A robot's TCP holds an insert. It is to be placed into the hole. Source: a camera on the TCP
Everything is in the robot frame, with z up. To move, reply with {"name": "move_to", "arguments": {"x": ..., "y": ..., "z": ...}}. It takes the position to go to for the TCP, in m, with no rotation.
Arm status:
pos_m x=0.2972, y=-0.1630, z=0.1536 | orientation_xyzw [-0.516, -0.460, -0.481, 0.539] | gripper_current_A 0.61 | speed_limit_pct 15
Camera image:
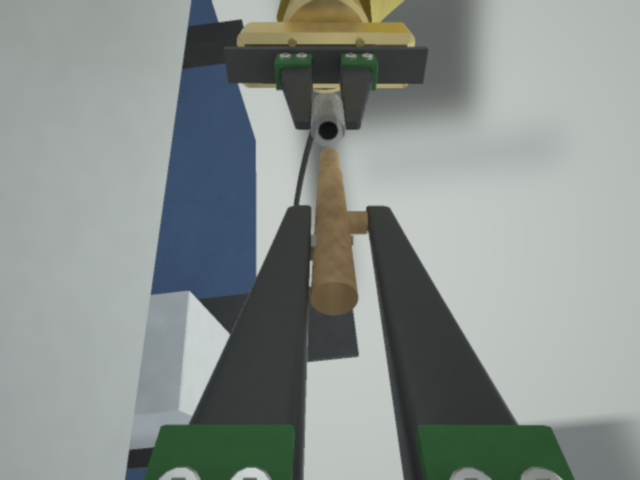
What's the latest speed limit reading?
15%
